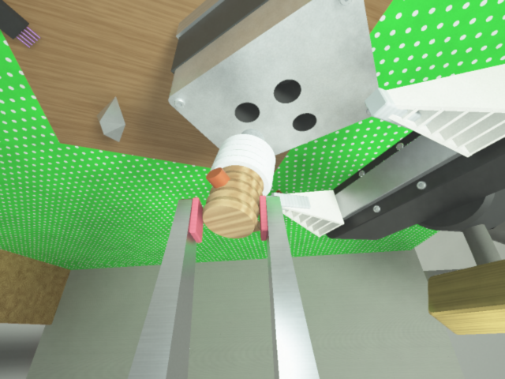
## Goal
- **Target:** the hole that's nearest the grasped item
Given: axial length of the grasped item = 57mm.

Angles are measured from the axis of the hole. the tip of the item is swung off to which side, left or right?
right
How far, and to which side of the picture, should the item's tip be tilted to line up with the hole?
11° to the left
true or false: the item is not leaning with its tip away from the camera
false
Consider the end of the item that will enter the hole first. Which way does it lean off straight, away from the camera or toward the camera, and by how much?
Away from the camera, 13°
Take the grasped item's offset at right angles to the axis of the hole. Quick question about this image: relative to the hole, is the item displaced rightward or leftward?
It's displaced rightward.
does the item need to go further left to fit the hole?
yes
